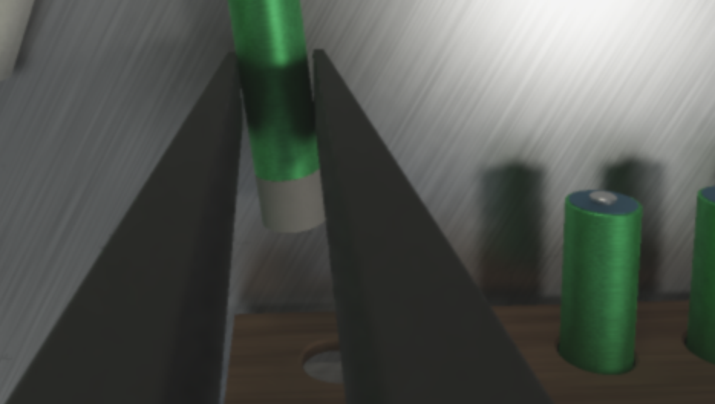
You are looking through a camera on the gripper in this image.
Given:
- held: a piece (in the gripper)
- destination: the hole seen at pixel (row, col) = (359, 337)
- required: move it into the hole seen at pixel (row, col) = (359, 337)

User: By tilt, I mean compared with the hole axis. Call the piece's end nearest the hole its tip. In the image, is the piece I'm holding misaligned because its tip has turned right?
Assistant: Yes

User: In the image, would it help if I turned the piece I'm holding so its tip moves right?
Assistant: No

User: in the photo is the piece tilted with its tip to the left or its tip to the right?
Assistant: right

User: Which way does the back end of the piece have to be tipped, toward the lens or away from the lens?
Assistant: Away from the lens

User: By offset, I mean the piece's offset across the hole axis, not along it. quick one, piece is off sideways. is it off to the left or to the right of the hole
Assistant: to the left

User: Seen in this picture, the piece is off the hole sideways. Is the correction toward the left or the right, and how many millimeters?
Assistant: Toward the right, 8.1 mm

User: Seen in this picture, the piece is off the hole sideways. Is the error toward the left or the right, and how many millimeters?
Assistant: Toward the left, 8.1 mm

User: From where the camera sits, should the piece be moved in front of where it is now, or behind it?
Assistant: in front

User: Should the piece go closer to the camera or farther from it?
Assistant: Closer
